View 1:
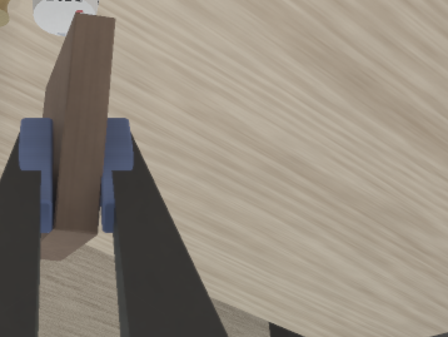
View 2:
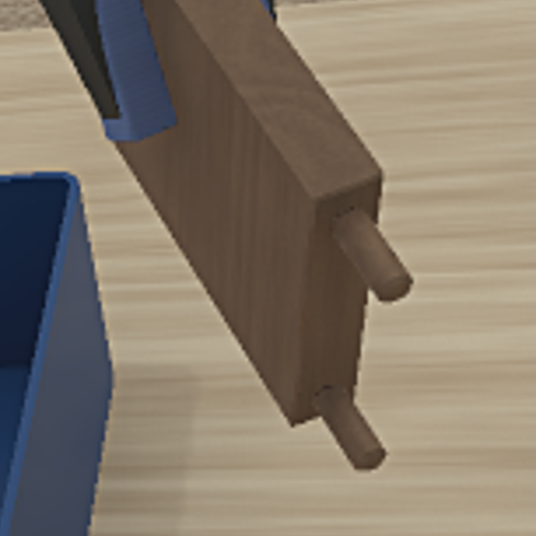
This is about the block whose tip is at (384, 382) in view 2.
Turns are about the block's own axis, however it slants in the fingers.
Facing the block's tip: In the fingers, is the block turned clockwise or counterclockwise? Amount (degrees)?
counterclockwise, 6°

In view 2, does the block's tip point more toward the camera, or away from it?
toward
